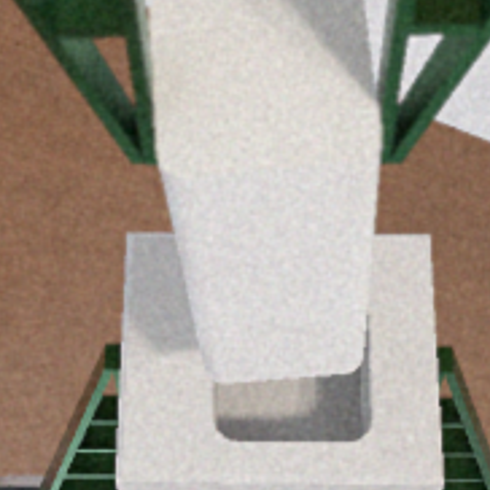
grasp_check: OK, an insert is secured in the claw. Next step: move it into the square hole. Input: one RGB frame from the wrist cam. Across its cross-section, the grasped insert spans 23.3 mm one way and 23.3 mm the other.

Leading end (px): (278, 304)
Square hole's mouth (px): (291, 366)
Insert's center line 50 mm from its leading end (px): (267, 146)
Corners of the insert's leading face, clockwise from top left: (195, 239), (348, 225), (365, 372), (205, 385)
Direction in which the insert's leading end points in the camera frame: [0.09, 0.41, 0.91]
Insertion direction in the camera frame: [0.04, 0.44, 0.90]
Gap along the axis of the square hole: 26 mm
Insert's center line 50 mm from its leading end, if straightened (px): (285, 133)
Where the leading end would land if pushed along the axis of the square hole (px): (275, 367)
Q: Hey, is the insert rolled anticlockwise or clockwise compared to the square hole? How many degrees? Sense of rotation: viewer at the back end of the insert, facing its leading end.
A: Anticlockwise, 4.6°
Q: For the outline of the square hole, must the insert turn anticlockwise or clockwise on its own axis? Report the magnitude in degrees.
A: Clockwise, 4.6°
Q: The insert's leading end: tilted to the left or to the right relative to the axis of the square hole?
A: Right
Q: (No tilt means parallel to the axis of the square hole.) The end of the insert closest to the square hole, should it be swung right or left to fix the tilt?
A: It should be swung left.
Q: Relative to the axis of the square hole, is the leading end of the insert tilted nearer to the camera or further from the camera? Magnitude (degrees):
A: Further, 2.1°
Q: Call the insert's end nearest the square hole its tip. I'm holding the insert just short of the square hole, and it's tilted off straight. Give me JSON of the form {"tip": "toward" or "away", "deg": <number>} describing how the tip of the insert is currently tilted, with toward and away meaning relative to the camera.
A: {"tip": "away", "deg": 2.1}
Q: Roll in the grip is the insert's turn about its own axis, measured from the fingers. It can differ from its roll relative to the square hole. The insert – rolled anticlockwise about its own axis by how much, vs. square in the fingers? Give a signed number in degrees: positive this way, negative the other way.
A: 4.6
